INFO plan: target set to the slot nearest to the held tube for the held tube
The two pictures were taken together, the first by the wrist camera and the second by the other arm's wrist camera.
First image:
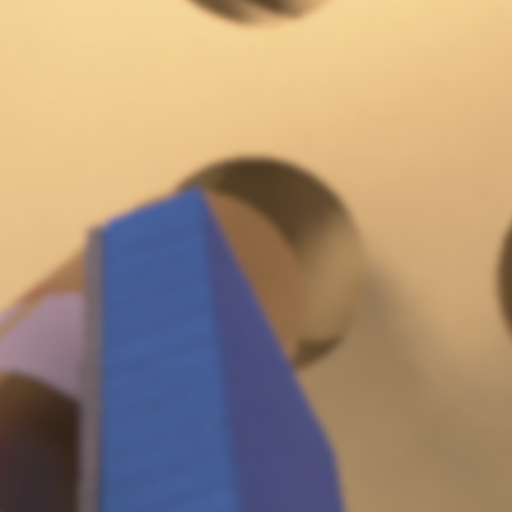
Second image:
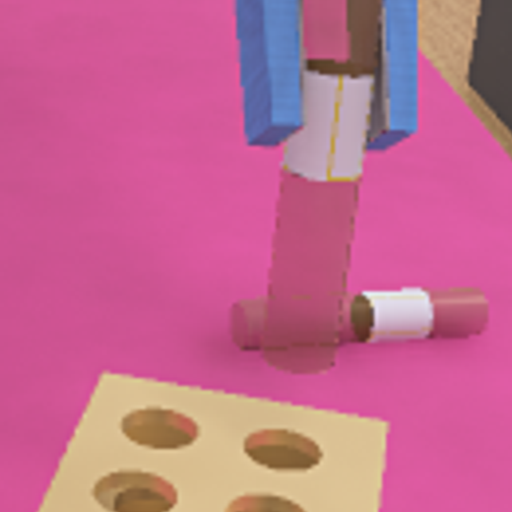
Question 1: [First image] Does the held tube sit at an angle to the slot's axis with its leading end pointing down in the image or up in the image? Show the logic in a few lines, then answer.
Leading end at [195, 298]
50 mm back along its center line: [42, 461]
If it were straight, that would be at [20, 401]
The difference has a component of 59.9 px down in the image
At about 18.08 px/mm, that's 59.9 / 18.08 = 3.3 mm
Its back end leans asin(3.3 / 50) = 4° that way, so its leading end points up in the image
=> up
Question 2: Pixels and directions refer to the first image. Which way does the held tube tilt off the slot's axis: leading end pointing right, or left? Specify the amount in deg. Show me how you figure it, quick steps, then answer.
Leading end at [195, 298]
50 mm back along its center line: [42, 461]
If it were straight, that would be at [20, 401]
The difference has a component of 22.0 px right
At about 17.75 px/mm, that's 22.0 / 17.75 = 1.2 mm
Its back end leans asin(1.2 / 50) = 1° that way, so its leading end points left
=> left, 1°
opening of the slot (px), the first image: [253, 268]
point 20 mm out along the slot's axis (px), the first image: [203, 297]
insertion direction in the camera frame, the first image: [0.22, -0.10, 0.97]
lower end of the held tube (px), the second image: [297, 360]
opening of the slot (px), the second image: [282, 449]
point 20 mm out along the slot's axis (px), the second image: [295, 369]
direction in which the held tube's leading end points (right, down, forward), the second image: [-0.08, 0.85, 0.52]
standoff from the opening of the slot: 22.2 mm
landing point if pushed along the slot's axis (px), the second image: [283, 450]
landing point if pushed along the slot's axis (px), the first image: [251, 266]
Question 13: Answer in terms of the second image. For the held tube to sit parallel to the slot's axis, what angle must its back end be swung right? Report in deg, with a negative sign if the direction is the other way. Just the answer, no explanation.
+1
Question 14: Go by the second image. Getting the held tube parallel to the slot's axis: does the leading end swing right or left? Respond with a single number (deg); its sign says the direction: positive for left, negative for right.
+1
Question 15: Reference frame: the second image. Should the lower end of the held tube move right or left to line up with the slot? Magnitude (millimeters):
left, 0.1 mm
